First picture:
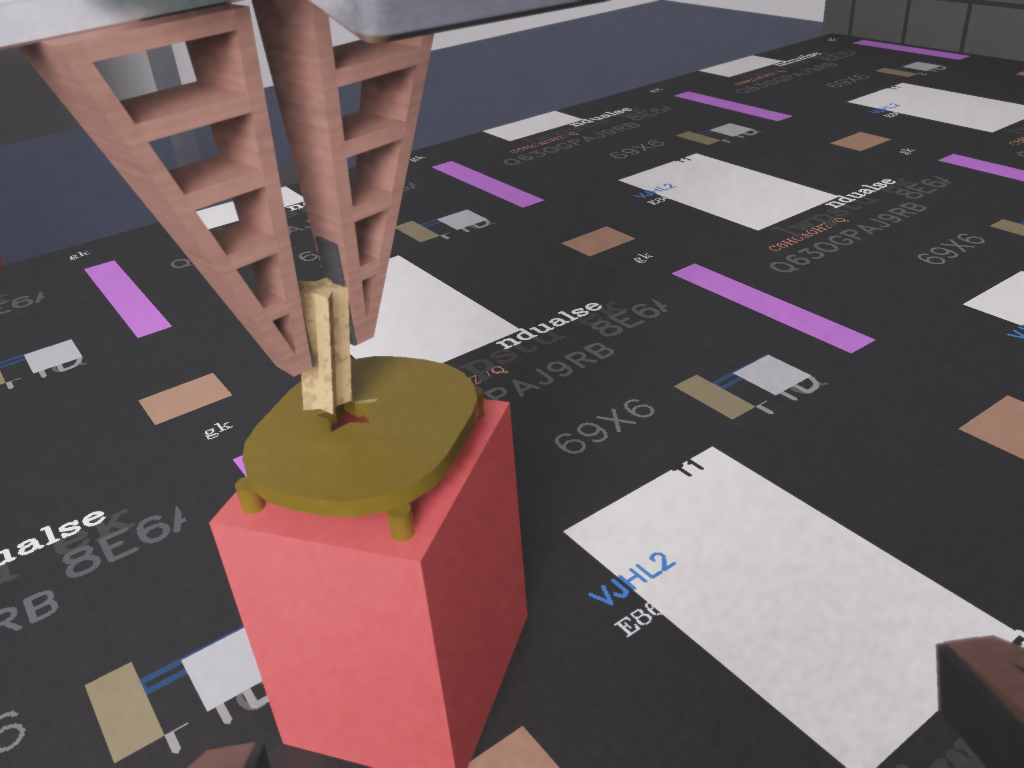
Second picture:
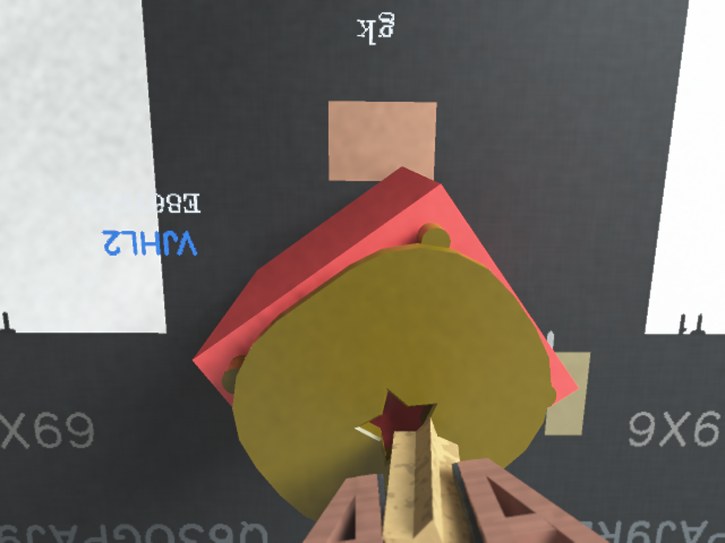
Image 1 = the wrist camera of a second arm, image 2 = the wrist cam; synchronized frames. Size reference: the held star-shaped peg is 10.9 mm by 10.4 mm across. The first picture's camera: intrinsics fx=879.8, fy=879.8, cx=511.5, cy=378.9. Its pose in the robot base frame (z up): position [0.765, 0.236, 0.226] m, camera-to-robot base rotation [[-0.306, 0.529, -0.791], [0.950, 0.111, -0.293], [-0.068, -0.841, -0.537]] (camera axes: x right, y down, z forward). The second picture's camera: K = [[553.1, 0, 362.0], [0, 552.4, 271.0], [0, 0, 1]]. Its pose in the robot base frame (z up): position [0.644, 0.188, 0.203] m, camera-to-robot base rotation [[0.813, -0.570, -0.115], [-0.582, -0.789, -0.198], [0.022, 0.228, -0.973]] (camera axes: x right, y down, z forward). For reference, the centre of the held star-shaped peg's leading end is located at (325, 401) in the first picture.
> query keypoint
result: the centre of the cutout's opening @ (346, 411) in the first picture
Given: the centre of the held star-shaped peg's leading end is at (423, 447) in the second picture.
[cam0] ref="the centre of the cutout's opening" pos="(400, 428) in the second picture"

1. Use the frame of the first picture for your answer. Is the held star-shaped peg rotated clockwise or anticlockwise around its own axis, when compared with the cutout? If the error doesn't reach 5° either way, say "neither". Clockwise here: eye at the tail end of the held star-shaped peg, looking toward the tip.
clockwise

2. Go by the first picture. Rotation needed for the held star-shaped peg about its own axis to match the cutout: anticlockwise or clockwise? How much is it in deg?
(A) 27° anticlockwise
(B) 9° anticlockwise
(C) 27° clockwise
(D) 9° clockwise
A
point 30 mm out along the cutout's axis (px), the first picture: (322, 294)
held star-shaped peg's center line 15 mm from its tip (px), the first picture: (322, 342)
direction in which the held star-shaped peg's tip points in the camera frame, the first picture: [-0.07, 0.86, 0.51]
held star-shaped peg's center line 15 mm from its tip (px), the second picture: (424, 498)
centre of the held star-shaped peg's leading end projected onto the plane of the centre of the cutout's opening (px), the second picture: (421, 436)
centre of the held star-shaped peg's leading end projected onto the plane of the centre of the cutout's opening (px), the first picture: (328, 415)

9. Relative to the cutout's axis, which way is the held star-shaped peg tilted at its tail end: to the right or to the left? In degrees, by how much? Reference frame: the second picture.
left, 7°

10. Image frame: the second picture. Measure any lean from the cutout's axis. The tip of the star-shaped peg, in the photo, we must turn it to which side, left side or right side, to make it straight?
left
